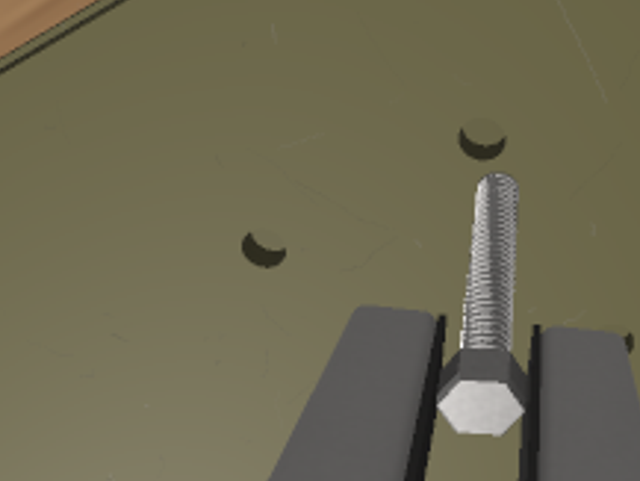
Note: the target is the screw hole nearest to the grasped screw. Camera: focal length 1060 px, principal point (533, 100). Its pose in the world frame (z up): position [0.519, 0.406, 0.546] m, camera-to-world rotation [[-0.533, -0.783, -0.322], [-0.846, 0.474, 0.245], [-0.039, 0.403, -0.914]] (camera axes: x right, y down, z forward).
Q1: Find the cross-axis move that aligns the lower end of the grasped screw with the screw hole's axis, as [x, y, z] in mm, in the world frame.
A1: [1.2, 2.9, 0.0]
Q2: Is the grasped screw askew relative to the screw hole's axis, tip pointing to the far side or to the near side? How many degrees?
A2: 8 degrees to the near side
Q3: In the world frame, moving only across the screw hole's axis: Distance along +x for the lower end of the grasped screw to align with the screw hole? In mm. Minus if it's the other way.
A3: +1.2
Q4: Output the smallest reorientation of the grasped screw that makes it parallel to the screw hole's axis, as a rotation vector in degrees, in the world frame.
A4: [3, 8, 0]
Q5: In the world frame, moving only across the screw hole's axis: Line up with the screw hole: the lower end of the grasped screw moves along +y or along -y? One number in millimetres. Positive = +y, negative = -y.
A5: +2.9
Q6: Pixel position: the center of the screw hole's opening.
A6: (482, 139)
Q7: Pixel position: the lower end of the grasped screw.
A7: (498, 187)
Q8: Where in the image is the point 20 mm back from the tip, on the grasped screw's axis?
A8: (489, 306)
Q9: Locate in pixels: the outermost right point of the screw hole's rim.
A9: (505, 143)
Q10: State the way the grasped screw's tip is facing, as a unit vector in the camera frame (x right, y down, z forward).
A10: [0.02, -0.53, 0.85]
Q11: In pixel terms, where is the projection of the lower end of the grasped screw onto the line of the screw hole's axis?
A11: (472, 191)
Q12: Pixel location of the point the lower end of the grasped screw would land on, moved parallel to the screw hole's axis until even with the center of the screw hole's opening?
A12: (505, 136)
